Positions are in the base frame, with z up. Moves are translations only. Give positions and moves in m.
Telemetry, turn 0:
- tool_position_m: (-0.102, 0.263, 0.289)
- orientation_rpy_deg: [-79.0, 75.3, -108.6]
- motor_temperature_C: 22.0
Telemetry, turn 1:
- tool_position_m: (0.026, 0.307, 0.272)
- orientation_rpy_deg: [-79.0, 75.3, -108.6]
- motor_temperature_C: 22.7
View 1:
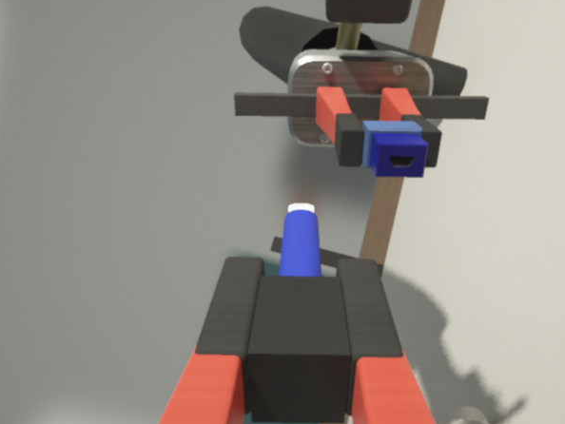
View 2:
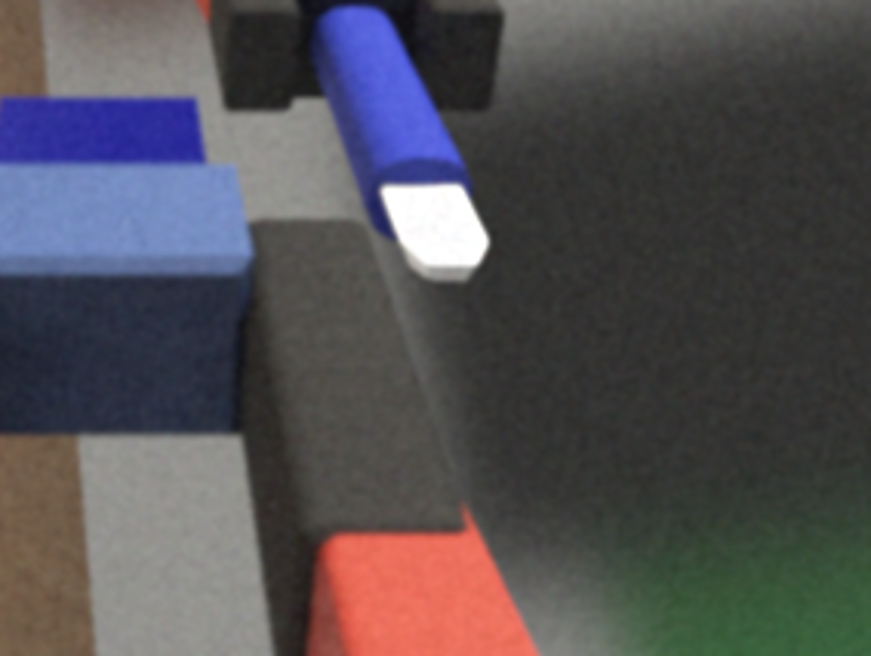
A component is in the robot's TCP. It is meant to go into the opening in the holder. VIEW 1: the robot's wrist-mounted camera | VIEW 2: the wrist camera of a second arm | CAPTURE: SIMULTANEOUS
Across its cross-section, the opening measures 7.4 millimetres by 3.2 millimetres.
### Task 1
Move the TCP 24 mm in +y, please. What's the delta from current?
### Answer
(0.000, 0.024, 0.000)
